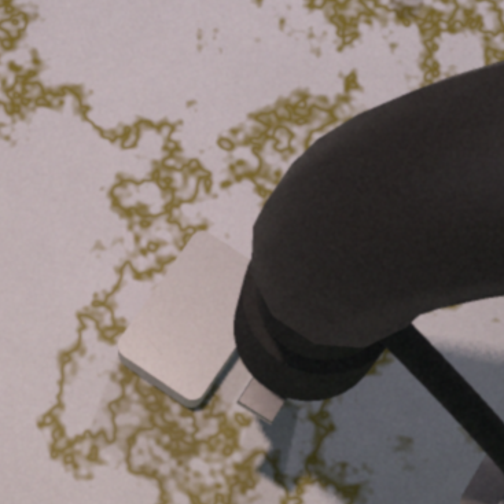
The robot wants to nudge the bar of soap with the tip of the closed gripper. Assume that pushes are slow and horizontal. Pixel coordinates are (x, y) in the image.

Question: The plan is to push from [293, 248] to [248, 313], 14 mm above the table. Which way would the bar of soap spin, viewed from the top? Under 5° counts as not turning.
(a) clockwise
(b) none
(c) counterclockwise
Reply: a
